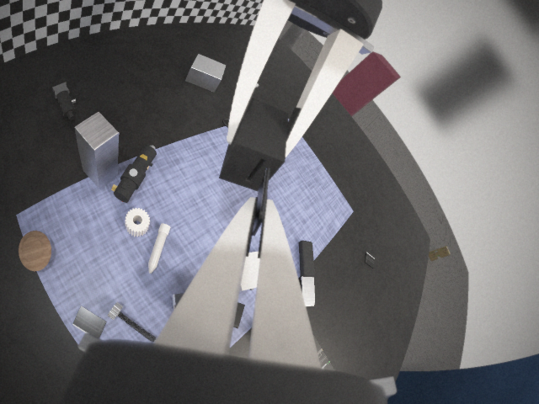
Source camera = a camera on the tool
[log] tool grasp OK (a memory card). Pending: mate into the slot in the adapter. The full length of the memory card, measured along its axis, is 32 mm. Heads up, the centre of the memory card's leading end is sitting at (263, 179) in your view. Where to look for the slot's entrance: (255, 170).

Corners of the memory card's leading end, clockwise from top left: (266, 167), (270, 168), (261, 190), (258, 189)
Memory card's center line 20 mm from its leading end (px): (259, 208)
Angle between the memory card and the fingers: 31°
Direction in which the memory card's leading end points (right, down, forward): [0.11, -0.85, 0.52]
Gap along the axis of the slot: 5 mm
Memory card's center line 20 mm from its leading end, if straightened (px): (259, 208)
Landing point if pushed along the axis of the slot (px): (264, 172)

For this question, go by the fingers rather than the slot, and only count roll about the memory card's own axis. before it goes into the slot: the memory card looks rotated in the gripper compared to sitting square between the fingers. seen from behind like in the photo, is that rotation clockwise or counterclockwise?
clockwise

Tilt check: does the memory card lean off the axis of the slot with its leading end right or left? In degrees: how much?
0°

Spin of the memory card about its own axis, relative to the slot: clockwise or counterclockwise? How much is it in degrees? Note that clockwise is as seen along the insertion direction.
Counterclockwise, 12°

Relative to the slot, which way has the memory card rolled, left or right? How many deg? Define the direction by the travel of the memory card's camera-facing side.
Left, 12°
